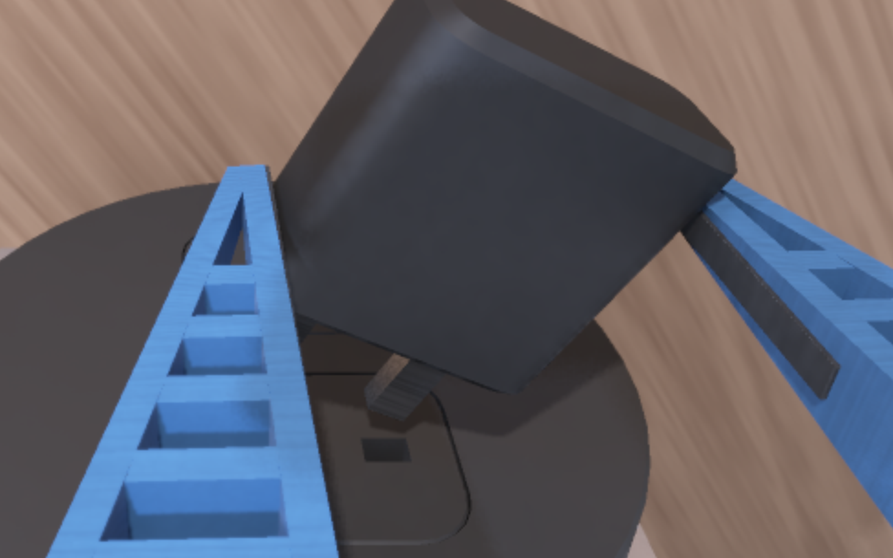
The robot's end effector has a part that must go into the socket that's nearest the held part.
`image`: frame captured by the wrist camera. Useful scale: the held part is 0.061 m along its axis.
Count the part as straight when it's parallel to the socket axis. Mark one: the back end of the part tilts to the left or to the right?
right

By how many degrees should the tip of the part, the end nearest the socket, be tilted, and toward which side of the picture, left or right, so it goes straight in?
28° to the right

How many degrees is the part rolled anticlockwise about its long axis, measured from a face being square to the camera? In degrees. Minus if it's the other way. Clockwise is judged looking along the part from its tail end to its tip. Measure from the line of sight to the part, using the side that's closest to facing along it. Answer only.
32

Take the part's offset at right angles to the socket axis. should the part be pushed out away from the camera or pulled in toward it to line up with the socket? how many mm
pulled in toward the camera, 0.9 mm

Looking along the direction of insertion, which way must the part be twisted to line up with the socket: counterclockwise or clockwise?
clockwise

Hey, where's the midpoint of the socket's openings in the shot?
(315, 450)

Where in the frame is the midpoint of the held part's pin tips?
(319, 384)

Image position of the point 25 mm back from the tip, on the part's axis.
(413, 268)

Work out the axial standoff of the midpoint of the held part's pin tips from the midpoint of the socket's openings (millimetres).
12.9

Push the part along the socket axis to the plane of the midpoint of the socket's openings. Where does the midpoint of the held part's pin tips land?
(315, 445)
